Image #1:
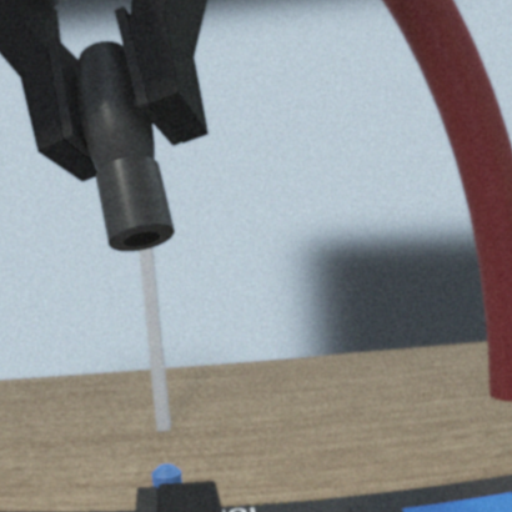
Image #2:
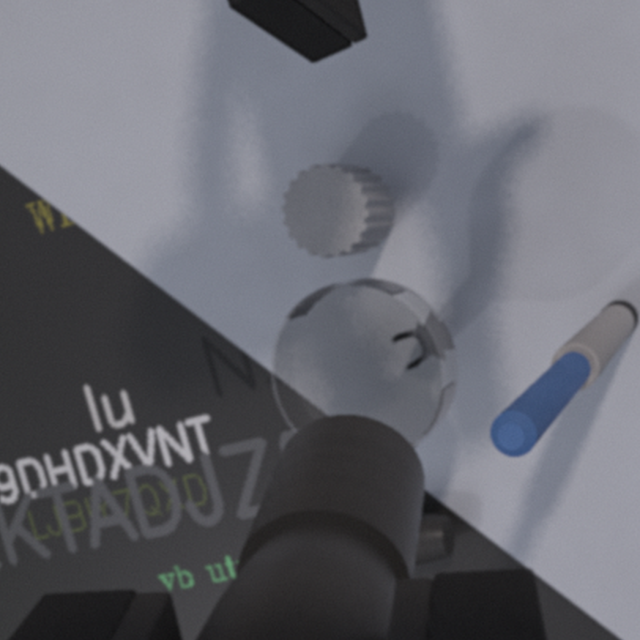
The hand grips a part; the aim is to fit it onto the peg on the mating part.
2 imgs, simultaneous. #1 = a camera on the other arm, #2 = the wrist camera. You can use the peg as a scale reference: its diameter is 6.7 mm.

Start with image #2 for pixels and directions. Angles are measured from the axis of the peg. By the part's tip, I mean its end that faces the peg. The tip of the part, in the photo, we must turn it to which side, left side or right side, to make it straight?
right

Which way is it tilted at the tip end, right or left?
left

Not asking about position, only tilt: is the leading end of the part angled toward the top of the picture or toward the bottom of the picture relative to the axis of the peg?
Up

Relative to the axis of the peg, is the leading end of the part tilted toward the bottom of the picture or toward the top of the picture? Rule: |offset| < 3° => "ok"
Up

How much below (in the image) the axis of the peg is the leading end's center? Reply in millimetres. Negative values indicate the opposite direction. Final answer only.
-8

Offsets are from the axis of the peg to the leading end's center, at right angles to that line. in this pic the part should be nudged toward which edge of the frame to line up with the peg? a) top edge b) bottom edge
b
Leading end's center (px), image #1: [142, 239]
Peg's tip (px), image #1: [165, 466]
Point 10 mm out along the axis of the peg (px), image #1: [161, 425]
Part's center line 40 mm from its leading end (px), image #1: [107, 78]
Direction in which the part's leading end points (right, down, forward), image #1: [0.20, 0.97, -0.17]
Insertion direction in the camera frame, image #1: [0.10, 0.98, 0.16]
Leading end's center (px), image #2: [351, 478]
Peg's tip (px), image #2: [511, 436]
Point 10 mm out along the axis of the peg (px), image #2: [494, 455]
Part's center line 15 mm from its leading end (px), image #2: [323, 583]
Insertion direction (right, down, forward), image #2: [0.26, -0.14, 0.96]
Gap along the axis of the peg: 51 mm
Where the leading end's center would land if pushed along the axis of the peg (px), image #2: [488, 376]
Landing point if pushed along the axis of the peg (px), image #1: [166, 482]

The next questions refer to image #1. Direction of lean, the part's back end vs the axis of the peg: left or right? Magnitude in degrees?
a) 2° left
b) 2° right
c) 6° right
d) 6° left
d

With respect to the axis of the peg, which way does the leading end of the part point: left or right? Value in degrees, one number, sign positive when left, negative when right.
-6
